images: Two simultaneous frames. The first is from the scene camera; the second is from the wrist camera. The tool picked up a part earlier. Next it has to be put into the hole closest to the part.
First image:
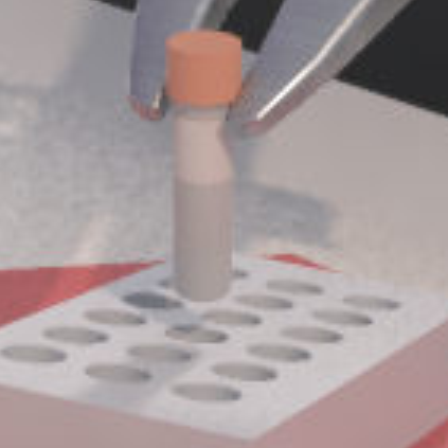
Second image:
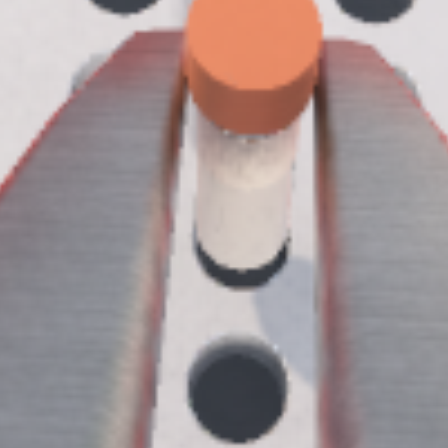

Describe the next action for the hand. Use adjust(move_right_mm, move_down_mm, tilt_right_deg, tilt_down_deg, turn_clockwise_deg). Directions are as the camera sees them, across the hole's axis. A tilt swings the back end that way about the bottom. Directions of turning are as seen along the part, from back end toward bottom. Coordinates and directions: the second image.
adjust(0.2, -0.3, -1, 12, 0)
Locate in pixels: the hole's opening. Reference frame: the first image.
(196, 334)
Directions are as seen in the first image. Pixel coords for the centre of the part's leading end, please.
(202, 290)
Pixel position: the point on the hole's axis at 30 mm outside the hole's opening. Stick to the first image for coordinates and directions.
(213, 168)
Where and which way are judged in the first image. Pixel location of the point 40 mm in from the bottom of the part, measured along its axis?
(204, 74)
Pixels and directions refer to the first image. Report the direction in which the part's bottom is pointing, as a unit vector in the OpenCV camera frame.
[-0.03, 0.89, 0.46]
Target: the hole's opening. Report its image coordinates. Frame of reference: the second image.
(242, 237)
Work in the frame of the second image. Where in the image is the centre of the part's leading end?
(241, 227)
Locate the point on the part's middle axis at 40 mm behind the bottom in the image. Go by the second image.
(252, 57)
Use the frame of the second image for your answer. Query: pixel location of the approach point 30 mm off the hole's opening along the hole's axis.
(246, 182)
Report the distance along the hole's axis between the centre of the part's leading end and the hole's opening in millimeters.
8.0 mm
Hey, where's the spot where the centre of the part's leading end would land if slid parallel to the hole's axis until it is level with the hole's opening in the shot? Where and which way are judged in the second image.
(240, 240)
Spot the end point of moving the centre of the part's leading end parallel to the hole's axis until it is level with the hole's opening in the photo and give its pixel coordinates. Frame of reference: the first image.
(197, 334)
